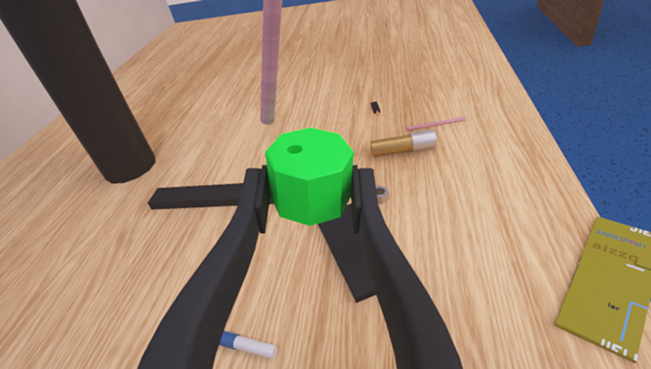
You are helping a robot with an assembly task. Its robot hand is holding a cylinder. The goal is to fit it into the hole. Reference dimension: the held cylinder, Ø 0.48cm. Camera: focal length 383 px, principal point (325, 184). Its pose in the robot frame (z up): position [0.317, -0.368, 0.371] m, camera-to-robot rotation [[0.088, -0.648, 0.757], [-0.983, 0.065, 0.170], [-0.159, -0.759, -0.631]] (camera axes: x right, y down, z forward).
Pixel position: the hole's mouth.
(294, 148)
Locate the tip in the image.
(267, 120)
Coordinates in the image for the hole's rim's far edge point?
(293, 144)
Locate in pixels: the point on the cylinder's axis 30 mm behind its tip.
(271, 36)
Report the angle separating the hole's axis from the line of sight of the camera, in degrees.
55 degrees
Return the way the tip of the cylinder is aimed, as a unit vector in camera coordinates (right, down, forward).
[-0.15, 0.65, 0.75]
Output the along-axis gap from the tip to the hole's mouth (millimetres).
6.8 mm
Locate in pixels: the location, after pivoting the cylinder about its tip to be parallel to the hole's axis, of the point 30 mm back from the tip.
(256, 28)
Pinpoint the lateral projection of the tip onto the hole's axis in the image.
(293, 131)
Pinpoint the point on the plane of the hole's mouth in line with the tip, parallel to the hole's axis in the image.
(269, 137)
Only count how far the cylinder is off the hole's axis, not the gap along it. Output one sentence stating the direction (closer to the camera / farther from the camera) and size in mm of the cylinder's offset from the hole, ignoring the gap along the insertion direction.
The cylinder is 8.1 mm farther from the camera.
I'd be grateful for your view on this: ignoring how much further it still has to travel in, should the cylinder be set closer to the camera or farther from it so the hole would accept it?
closer
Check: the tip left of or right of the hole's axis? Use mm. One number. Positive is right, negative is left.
-8.1
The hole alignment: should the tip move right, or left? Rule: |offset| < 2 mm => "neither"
right
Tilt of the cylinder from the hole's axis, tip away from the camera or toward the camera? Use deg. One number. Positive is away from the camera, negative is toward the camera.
+10
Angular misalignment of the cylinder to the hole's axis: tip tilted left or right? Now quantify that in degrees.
left, 7 degrees
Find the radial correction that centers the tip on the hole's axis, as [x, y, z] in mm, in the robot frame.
[-6.0, -9.6, -1.6]
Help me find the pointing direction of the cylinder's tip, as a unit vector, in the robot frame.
[0.13, 0.31, -0.94]
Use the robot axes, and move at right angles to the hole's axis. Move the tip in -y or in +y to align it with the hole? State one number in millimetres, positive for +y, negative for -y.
-9.6
